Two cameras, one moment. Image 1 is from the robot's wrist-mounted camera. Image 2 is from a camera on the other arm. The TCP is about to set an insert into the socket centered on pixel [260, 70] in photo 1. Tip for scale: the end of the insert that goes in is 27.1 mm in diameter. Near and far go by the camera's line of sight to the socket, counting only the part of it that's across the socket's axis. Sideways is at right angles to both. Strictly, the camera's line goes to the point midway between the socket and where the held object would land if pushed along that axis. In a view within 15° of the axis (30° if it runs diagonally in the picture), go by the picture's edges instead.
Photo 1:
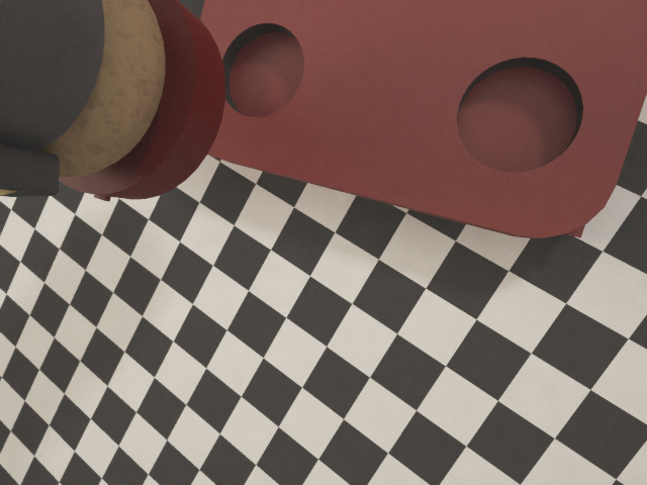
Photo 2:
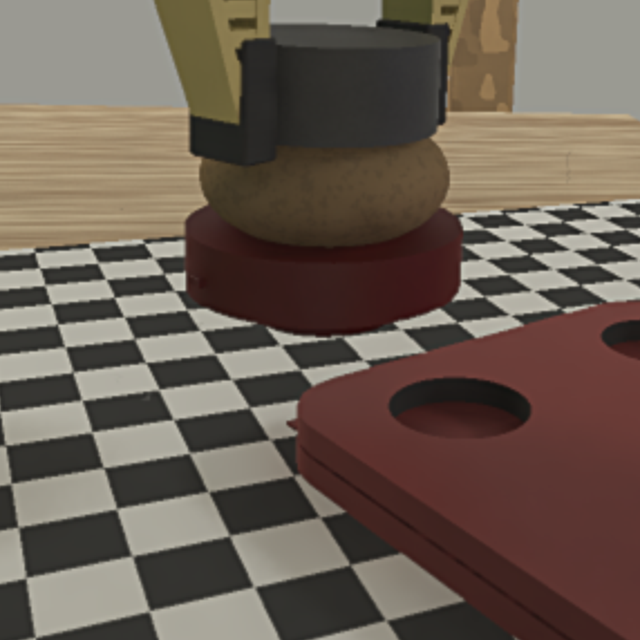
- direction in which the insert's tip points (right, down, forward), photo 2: [-0.05, 0.97, 0.24]
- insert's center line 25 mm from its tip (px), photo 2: (326, 182)

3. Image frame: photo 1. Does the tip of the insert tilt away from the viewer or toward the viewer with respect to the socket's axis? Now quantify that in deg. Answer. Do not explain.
0°
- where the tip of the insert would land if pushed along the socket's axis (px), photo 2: (323, 402)
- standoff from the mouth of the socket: 18.4 mm
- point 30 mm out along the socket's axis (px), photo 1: (198, 16)
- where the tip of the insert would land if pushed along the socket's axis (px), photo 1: (198, 127)
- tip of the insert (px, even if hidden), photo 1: (157, 108)
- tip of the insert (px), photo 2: (325, 312)
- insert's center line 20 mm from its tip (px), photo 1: (93, 80)
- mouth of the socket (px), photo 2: (460, 406)
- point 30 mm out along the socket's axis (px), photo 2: (467, 257)
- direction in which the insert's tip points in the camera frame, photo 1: [0.32, 0.00, 0.95]
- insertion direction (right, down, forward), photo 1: [0.32, 0.00, 0.95]

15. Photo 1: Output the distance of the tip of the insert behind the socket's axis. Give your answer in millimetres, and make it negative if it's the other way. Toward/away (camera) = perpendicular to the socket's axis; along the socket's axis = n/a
+9.6

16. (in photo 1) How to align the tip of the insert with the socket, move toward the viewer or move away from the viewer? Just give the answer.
toward

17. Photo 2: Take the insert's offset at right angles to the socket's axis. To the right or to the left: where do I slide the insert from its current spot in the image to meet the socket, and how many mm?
To the right, 26.1 mm

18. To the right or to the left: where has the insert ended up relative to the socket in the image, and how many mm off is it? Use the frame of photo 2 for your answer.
To the left, 26.1 mm
